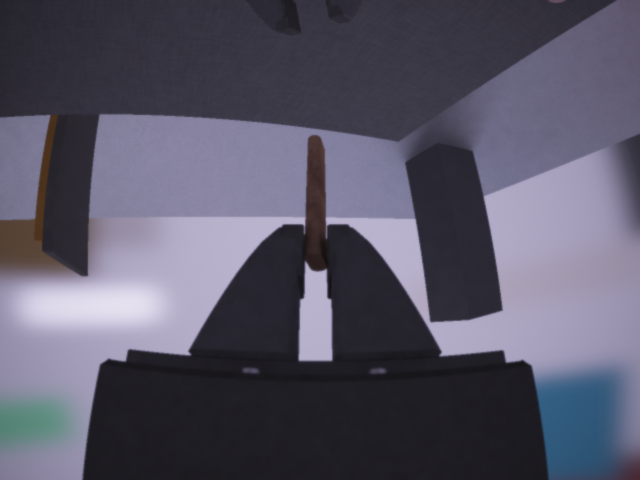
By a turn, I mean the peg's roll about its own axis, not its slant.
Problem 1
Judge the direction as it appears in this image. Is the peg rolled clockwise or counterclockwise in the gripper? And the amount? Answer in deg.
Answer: 15 degrees counterclockwise
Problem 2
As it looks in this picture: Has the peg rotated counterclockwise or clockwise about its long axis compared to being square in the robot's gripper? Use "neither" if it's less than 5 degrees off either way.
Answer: counterclockwise
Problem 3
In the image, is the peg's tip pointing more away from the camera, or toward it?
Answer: away
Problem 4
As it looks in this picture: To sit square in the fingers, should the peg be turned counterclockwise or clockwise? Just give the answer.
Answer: clockwise
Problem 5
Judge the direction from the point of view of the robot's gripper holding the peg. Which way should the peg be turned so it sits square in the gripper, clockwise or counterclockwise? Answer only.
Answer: clockwise
